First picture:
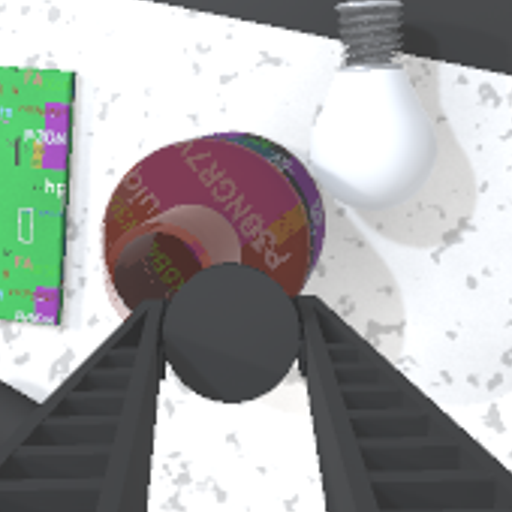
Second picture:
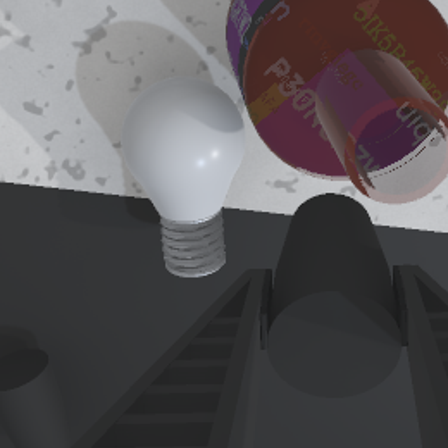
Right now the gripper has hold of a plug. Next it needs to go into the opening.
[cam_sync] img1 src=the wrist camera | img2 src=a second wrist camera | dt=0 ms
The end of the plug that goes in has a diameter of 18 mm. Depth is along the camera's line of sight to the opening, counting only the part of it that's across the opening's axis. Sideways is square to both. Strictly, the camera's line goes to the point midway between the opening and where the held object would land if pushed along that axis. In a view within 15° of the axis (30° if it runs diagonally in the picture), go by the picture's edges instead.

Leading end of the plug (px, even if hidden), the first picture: (230, 310)
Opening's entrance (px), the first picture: (158, 278)
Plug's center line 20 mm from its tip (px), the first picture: (230, 324)
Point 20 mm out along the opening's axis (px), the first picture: (131, 298)
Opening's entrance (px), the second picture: (400, 151)
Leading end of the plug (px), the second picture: (331, 228)
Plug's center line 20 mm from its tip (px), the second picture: (333, 300)
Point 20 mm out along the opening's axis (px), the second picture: (429, 194)
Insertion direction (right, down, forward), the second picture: [-0.17, -0.36, 0.92]
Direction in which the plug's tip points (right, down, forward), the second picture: [0.00, -0.46, 0.89]
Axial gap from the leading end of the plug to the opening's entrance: 28.8 mm
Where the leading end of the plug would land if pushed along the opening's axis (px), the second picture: (302, 161)
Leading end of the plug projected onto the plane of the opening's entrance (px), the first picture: (256, 279)
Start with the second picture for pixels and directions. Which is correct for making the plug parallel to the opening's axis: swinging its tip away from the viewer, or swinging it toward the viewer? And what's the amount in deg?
1° away
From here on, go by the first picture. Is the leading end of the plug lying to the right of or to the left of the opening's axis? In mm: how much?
19.6 mm right
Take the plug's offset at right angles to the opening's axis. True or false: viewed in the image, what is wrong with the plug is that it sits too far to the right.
True
